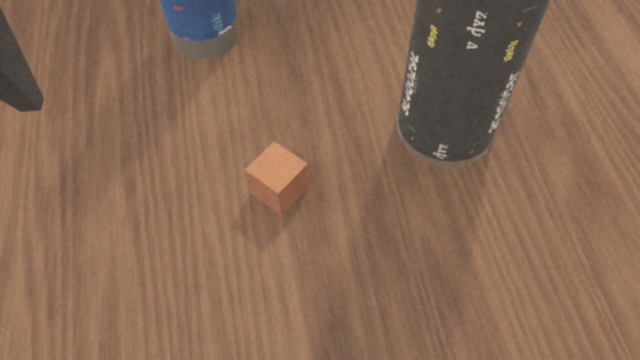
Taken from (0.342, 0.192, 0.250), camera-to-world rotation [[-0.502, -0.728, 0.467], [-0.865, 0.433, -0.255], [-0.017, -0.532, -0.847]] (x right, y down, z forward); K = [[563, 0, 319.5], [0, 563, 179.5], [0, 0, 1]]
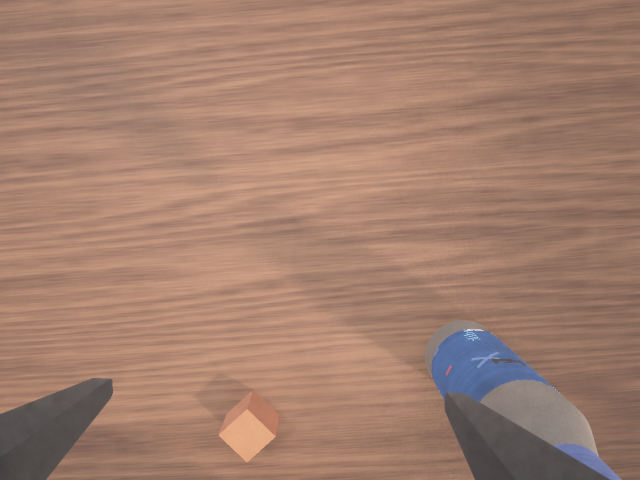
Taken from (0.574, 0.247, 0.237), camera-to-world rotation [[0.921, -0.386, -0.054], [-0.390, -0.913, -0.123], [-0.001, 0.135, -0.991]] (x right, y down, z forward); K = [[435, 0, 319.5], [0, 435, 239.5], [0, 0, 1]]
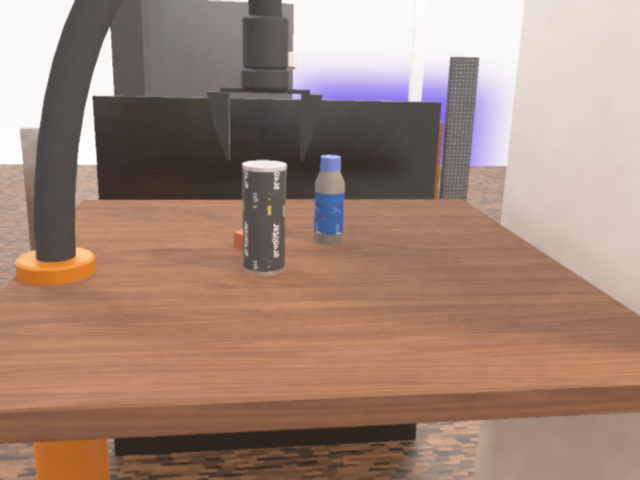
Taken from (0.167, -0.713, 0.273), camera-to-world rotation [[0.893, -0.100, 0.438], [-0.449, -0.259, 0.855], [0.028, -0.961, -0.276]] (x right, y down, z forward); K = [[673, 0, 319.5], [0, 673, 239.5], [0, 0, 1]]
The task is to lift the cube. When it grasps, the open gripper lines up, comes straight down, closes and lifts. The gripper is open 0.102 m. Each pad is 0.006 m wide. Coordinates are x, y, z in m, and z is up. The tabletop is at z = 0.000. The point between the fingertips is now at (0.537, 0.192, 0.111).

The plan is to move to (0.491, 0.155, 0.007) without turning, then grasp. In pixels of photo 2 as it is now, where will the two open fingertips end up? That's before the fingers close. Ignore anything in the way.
(157, 387) and (339, 395)

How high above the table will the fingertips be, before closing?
0.007 m

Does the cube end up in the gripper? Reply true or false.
false
